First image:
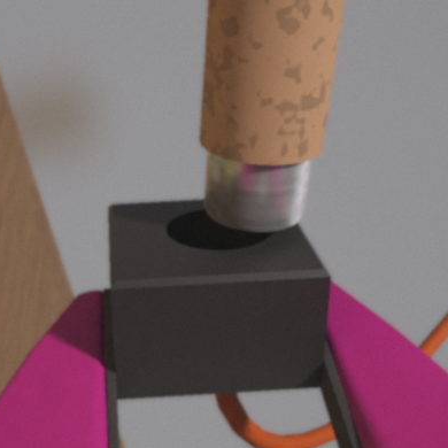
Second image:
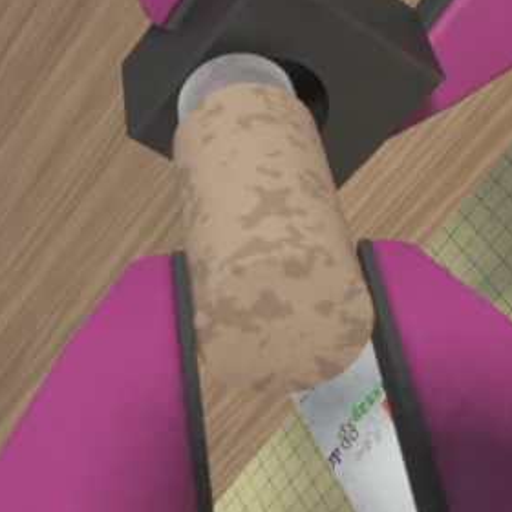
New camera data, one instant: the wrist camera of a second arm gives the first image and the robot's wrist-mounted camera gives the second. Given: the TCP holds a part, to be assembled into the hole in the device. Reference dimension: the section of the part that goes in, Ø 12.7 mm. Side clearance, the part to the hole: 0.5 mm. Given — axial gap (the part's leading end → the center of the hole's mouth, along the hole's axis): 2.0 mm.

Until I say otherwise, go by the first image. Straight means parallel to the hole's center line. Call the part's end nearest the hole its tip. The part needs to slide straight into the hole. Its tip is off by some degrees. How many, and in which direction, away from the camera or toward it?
3 degrees, away from the camera.
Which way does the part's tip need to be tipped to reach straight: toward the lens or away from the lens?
Toward the lens, by 3°.
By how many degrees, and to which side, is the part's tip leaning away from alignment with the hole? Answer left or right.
4 degrees, left
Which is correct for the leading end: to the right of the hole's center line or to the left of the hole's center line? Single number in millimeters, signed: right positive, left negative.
4.3
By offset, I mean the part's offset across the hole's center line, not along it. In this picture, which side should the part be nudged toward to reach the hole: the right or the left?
It should be nudged toward the left.
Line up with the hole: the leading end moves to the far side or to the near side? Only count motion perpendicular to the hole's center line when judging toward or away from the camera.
near side
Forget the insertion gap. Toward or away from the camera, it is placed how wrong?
Too far away from the camera
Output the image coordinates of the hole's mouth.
(218, 228)
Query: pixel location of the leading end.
(252, 210)
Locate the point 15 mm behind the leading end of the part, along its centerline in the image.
(265, 95)
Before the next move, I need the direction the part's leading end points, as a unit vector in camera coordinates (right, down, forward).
[-0.02, 0.86, 0.51]
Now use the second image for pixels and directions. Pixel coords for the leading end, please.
(236, 105)
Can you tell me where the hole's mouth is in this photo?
(267, 112)
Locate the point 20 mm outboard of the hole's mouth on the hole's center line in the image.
(293, 226)
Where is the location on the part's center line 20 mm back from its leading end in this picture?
(258, 208)
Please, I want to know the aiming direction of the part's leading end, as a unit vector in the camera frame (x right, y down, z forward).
[-0.08, -0.60, 0.80]
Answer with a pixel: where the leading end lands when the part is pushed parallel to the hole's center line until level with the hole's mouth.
(234, 94)
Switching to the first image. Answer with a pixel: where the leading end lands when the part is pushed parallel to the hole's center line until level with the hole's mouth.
(252, 225)
